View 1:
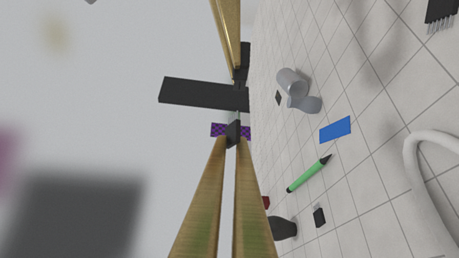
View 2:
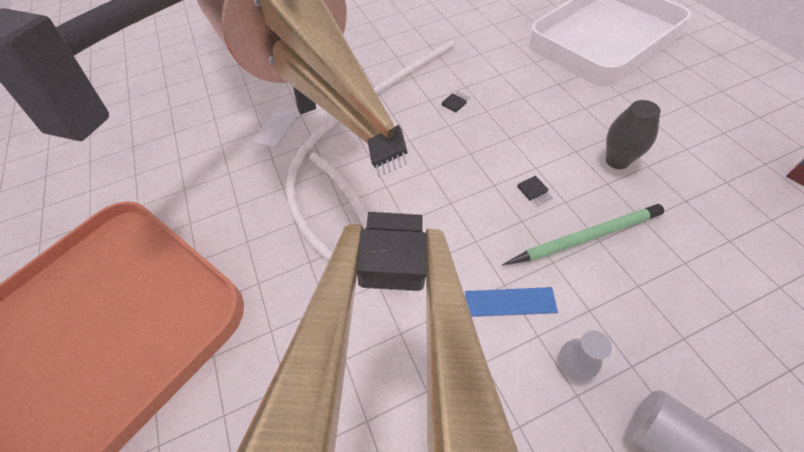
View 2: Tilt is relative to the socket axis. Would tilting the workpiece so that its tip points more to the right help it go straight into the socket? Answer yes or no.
no
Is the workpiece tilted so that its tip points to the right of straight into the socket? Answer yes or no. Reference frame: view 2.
yes
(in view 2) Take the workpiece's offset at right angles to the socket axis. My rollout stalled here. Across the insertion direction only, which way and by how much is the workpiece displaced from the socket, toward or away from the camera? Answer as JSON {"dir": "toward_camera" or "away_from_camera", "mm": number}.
{"dir": "toward_camera", "mm": 3.7}
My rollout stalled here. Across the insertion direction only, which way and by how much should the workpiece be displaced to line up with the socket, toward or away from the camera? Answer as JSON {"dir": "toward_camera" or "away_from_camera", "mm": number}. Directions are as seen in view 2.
{"dir": "away_from_camera", "mm": 3.7}
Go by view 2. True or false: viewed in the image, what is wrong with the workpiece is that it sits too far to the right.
False
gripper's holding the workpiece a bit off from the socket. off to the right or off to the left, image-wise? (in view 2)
to the left
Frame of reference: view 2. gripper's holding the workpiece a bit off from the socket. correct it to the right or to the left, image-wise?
to the right
